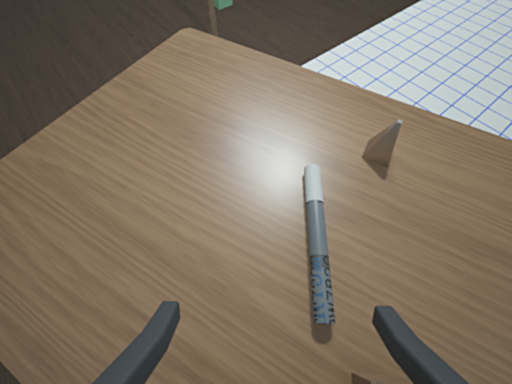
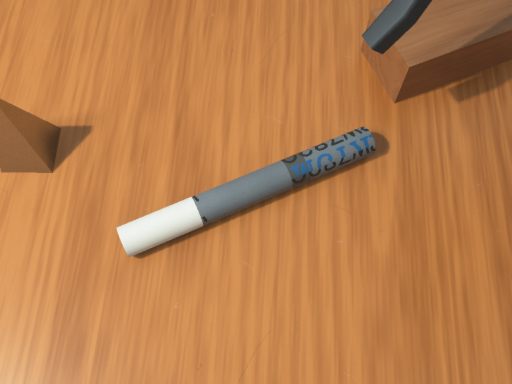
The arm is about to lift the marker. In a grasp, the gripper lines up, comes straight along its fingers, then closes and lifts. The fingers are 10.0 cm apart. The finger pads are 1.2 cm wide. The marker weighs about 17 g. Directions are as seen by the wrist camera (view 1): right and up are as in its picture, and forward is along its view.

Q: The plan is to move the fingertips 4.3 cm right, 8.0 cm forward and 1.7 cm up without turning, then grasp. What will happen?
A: It's held firmly, and lifts cleanly.

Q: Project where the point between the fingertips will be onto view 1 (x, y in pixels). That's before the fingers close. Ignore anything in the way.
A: (318, 246)

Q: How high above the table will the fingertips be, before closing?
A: 1.2 cm
